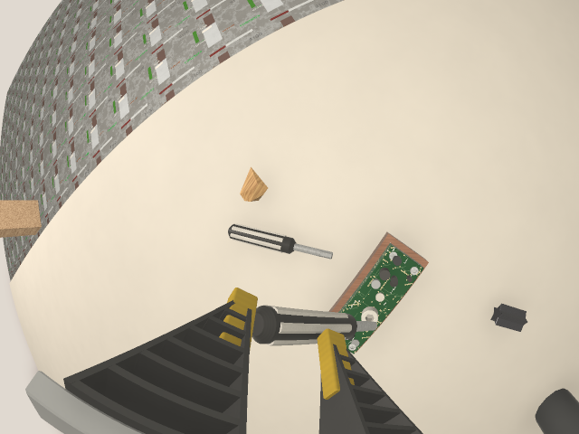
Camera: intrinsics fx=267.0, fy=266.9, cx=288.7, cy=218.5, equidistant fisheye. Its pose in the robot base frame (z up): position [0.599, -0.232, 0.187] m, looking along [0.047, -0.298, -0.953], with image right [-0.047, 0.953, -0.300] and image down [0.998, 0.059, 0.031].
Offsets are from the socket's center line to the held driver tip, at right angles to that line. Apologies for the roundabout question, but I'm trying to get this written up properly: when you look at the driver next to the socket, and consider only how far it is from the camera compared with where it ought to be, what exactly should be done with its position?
Move it farther from the camera

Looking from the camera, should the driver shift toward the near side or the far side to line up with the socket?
Far side

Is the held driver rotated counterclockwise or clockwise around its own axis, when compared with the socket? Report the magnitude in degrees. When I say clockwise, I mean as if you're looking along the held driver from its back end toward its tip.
Can't tell exactly from this view: probably between 17° clockwise and 13° counterclockwise. A closer look or another angle would help.

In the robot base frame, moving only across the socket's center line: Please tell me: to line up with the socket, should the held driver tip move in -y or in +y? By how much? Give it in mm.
-y, 2.3 mm

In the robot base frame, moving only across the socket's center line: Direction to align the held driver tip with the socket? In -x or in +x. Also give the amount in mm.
+x, 4.1 mm

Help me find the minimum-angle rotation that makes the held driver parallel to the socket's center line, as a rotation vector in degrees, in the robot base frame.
[-27, 19, 0]

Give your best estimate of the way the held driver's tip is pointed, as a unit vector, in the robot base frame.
[0.31, 0.45, -0.84]

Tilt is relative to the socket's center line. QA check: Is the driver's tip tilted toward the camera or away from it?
The tip is tilted 23° away from the camera.

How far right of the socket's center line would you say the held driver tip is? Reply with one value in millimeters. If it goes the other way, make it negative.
2.7

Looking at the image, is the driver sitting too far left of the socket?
No

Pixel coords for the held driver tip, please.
(373, 325)

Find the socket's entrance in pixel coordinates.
(369, 318)

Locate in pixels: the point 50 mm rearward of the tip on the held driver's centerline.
(331, 326)

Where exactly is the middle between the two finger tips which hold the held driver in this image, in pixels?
(289, 319)

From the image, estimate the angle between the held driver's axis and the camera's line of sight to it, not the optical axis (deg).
24°

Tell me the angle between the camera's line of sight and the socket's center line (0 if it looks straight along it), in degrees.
23°

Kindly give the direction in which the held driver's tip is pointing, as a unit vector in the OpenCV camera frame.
[0.66, 0.31, 0.68]

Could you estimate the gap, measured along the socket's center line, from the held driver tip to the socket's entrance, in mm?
21.4 mm

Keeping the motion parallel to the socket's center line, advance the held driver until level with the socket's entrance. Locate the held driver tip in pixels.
(373, 313)
